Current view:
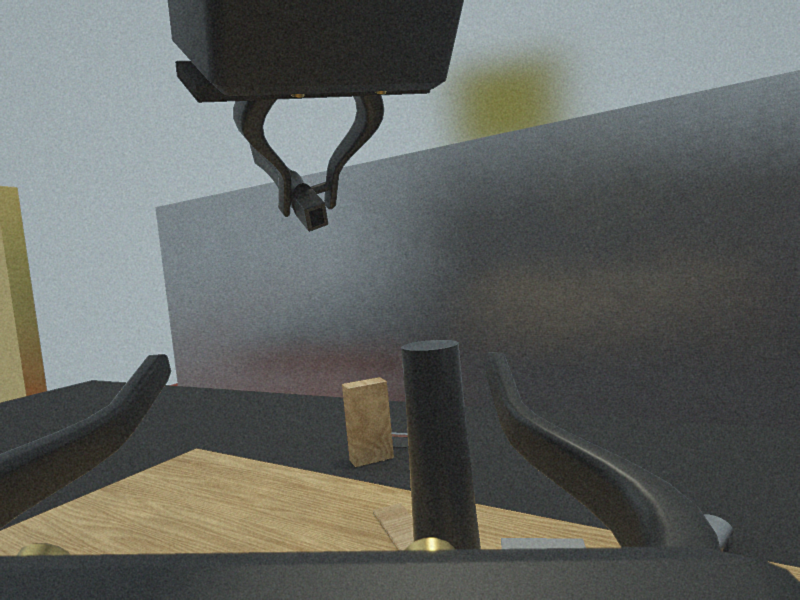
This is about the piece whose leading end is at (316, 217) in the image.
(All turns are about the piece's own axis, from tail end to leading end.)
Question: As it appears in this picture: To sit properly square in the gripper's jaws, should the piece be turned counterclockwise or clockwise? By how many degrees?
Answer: 12 deg clockwise
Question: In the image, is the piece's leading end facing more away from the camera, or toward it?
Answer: Toward
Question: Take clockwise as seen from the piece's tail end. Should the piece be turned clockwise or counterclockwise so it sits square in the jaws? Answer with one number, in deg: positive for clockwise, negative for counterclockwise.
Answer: -12
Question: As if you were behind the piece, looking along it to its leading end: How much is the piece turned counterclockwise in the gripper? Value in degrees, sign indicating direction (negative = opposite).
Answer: -12
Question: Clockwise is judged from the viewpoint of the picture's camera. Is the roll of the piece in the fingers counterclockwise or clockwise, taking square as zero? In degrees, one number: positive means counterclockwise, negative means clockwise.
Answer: 12
